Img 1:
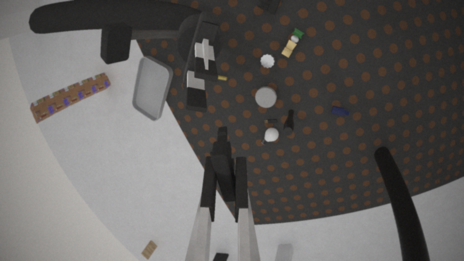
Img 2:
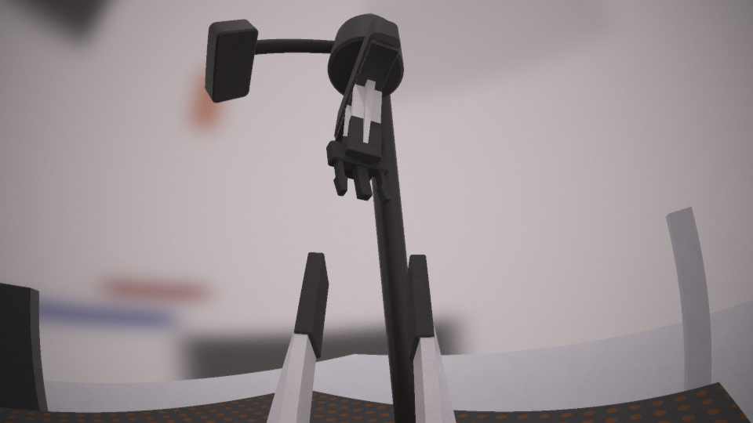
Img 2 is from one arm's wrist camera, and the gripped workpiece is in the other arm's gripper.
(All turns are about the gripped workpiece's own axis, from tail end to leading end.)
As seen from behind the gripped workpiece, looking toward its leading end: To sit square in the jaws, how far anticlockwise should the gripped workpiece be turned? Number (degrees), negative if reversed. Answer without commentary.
-11
